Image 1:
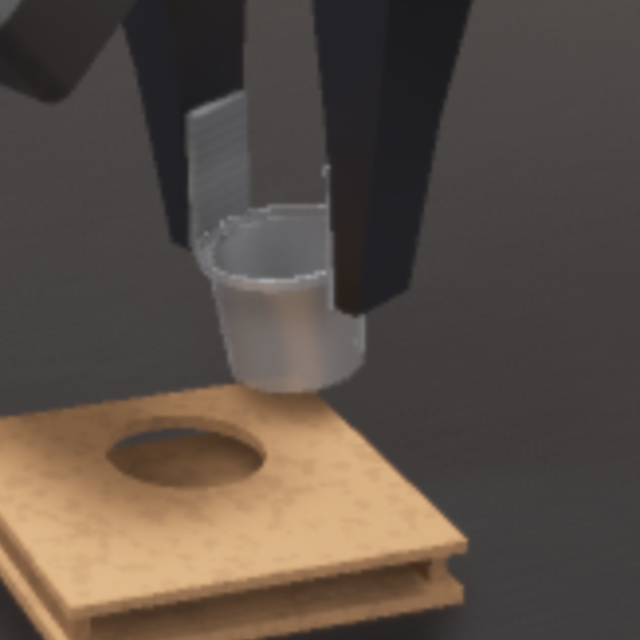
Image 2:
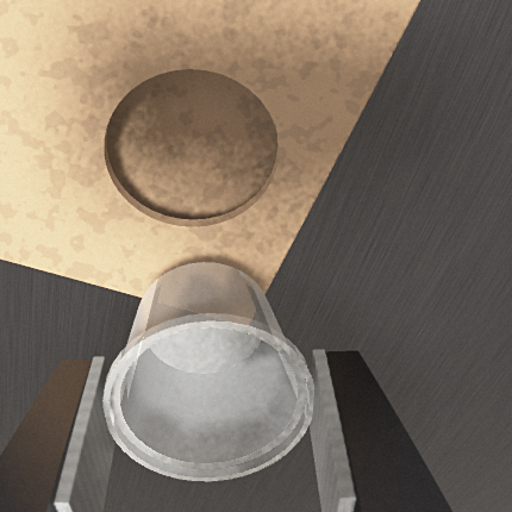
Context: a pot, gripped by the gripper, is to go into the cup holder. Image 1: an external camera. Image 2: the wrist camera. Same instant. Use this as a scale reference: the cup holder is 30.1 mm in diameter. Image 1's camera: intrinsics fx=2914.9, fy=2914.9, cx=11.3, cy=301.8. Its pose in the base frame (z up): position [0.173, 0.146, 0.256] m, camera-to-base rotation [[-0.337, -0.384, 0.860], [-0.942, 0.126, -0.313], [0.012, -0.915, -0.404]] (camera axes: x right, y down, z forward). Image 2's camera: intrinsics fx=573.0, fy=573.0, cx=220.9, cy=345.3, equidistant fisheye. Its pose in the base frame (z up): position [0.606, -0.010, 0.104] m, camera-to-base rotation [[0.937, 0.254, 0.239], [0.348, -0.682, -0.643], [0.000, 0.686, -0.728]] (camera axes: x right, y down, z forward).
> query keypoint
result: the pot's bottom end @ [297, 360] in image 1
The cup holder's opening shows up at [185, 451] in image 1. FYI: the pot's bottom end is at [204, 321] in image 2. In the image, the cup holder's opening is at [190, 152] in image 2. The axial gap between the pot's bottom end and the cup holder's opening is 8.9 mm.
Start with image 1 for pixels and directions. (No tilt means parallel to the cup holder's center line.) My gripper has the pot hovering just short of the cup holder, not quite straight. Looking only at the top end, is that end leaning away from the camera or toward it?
Toward the camera.
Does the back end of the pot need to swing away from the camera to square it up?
Yes
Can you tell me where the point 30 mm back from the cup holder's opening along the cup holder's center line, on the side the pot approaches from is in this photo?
[191, 302]
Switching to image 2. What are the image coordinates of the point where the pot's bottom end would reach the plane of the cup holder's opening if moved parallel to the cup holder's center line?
[205, 293]
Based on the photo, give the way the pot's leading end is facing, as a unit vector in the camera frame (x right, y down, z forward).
[-0.06, -0.58, 0.81]
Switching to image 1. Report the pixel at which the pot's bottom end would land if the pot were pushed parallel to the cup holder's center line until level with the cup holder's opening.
[294, 402]
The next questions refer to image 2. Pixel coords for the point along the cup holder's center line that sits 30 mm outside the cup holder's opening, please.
[180, 249]
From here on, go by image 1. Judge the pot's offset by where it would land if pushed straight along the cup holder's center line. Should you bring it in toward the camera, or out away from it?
In toward the camera
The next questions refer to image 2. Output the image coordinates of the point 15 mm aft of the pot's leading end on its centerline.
[207, 370]
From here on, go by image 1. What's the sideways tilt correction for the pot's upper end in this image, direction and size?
Right, 8.0°
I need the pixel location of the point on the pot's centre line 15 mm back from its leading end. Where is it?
[290, 290]
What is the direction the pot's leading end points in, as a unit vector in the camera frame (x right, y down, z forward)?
[0.13, 0.89, 0.44]
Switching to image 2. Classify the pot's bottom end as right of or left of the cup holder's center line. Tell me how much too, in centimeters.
0.42 cm right
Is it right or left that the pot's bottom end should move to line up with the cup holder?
left
